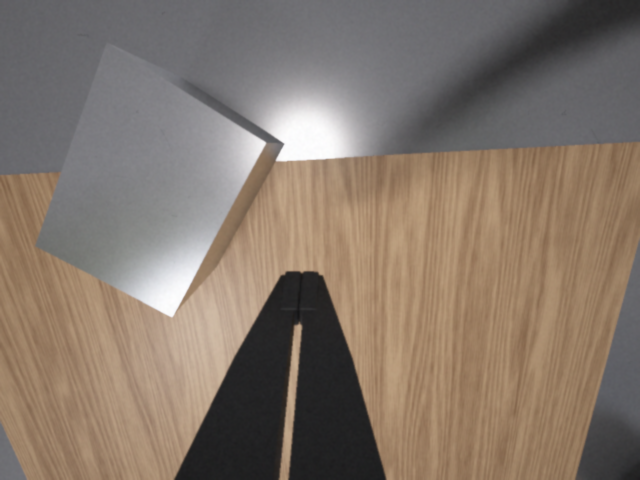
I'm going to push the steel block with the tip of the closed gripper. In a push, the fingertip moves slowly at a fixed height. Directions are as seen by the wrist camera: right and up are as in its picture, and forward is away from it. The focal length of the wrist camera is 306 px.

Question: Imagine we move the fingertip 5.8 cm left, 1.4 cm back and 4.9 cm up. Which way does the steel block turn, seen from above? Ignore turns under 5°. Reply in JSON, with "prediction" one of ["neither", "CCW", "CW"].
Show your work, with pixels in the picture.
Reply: The push goes from (302, 279) to (150, 157).
In the picture, it goes mostly left.
The center of mass is at (177, 187). Projected to the push's height, it's at (159, 193).
The push's line passes above the center of mass.
Pushing left, above the center of mass, turns it counterclockwise.
Answer: {"prediction": "CCW"}
